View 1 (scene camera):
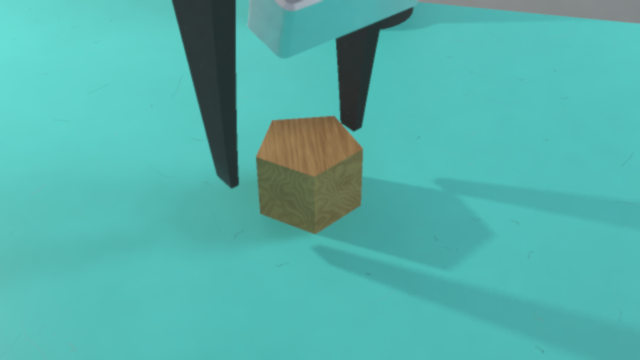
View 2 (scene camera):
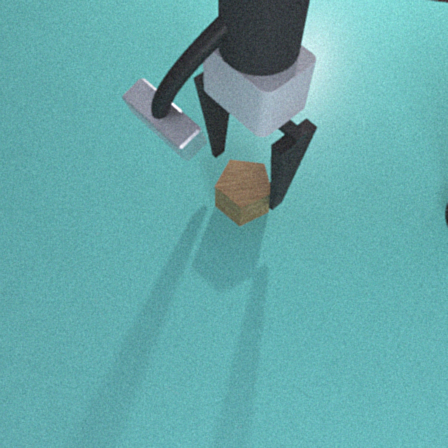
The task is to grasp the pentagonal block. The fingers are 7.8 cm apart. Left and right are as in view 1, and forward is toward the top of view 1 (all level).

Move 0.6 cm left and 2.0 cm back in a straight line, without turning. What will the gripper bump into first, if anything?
The pentagonal block
